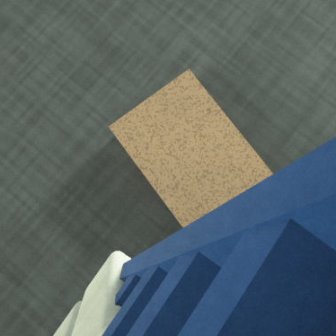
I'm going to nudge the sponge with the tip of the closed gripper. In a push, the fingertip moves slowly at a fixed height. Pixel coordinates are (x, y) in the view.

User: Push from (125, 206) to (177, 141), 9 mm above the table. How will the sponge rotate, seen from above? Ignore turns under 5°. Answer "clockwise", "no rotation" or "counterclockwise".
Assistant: clockwise
